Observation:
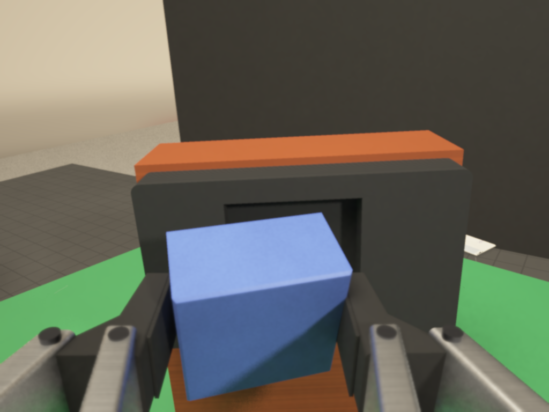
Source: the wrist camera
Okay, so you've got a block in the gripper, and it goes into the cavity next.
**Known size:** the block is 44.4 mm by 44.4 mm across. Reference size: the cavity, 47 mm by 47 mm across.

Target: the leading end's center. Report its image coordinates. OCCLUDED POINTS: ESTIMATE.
(246, 274)

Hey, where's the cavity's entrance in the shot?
(294, 263)

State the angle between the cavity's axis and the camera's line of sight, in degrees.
28

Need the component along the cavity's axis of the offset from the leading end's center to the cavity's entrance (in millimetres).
17.6

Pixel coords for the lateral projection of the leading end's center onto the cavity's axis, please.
(297, 289)

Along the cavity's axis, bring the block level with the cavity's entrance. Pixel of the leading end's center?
(249, 250)

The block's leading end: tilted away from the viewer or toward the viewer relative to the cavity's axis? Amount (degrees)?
18° toward

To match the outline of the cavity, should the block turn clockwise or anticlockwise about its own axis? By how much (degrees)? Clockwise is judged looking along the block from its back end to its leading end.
3° anticlockwise

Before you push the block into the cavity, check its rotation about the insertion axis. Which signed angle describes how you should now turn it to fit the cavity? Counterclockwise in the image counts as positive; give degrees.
+3°

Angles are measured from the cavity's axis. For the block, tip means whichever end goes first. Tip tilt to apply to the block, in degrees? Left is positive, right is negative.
-14°

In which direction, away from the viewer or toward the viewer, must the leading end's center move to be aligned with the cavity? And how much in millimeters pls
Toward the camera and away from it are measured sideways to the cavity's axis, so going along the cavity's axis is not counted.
5.0 mm away

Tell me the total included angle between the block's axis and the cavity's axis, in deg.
23
